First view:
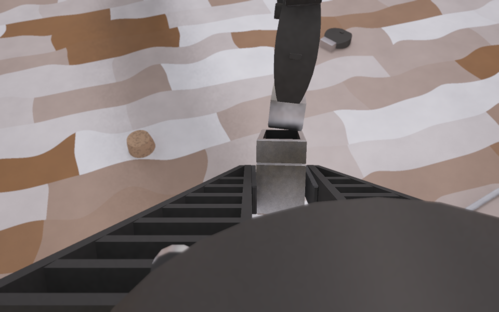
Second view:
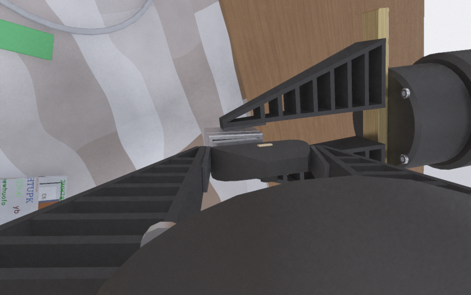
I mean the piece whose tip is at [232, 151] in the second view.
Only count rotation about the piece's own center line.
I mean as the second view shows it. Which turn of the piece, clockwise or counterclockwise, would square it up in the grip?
Clockwise
